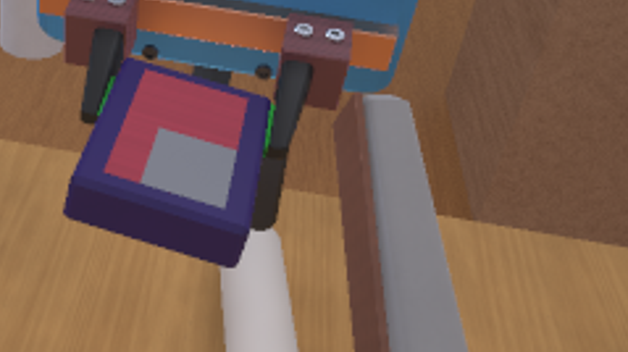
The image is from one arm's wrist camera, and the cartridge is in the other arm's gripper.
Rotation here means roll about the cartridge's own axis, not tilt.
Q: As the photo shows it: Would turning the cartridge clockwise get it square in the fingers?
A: no
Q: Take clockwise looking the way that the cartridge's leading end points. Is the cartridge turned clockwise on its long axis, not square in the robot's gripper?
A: no
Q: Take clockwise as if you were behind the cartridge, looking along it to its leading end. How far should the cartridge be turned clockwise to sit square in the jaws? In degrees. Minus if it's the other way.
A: 7
